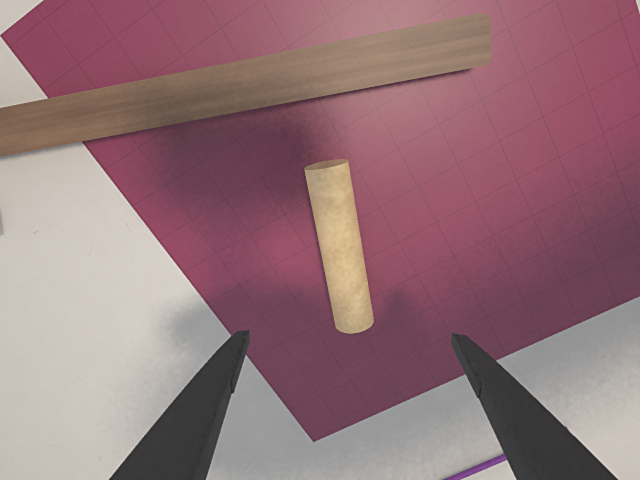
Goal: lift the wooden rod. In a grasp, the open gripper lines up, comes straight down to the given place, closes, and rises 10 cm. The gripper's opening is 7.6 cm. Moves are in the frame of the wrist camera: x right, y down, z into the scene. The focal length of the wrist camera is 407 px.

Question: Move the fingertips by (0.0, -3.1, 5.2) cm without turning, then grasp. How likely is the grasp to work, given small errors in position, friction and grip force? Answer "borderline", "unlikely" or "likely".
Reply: borderline

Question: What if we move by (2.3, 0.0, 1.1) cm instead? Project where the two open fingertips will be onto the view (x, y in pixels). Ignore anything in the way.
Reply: (311, 328) and (500, 332)

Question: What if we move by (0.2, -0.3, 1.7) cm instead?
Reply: (262, 317) and (443, 320)

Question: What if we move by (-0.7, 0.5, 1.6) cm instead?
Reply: (240, 338) and (422, 341)
